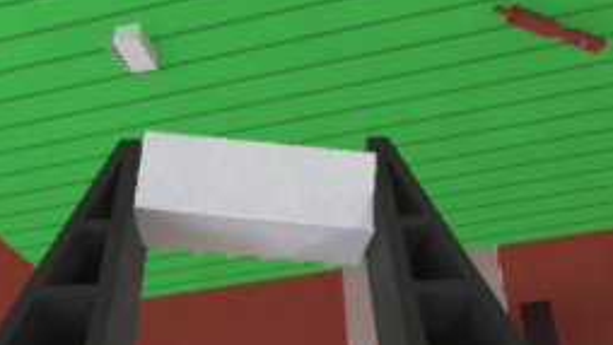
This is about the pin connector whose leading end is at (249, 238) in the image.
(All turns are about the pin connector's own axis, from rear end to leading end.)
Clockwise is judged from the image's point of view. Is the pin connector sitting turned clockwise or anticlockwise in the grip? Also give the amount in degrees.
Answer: Clockwise, 5°
